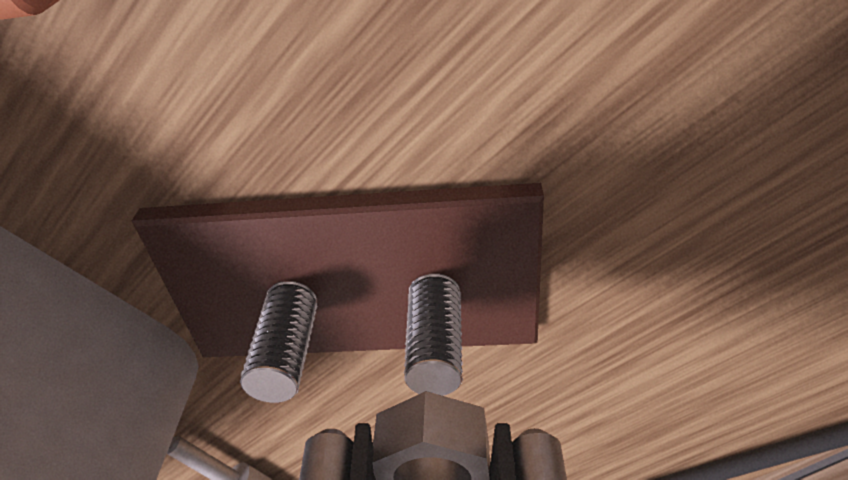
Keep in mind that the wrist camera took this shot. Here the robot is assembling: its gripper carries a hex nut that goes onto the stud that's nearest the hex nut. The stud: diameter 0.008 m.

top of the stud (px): [433, 380]
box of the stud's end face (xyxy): [404, 362, 462, 397]
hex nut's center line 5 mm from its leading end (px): [432, 464]
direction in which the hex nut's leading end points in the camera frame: [0.04, -0.63, 0.78]
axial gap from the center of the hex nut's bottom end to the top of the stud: 7.6 mm
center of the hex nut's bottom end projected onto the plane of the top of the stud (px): [434, 376]

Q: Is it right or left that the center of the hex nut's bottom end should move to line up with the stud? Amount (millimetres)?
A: 0.2 mm left

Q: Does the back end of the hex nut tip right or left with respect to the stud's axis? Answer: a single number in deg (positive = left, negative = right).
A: 0.9

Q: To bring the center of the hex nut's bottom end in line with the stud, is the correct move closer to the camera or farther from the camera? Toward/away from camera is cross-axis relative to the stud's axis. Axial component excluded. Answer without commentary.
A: farther

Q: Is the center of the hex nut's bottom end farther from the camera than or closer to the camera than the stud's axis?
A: closer
